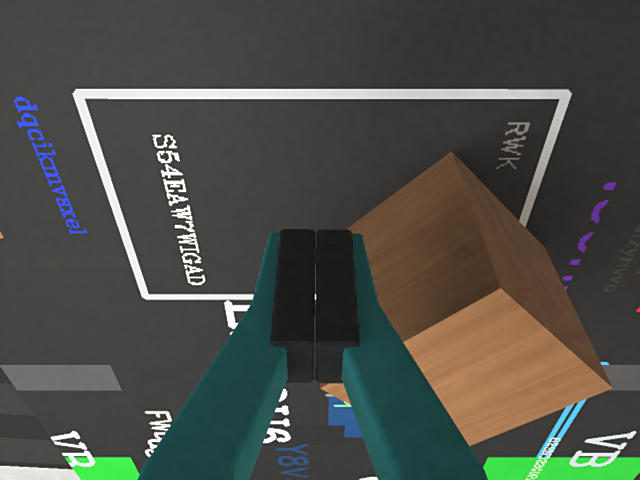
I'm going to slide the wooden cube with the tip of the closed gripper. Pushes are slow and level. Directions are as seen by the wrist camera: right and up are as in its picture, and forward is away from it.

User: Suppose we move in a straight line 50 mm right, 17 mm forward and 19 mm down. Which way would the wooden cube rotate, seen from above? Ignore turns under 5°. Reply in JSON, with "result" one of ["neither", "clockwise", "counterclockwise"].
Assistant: {"result": "clockwise"}

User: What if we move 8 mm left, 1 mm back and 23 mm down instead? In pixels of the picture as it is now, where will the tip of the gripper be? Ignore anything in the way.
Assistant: (281, 348)

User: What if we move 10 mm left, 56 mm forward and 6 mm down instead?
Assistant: (287, 262)

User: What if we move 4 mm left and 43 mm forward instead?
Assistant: (304, 246)

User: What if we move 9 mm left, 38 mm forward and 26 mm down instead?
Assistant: (287, 330)

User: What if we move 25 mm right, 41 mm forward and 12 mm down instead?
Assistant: (398, 285)

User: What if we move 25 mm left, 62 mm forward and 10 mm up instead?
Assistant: (247, 217)
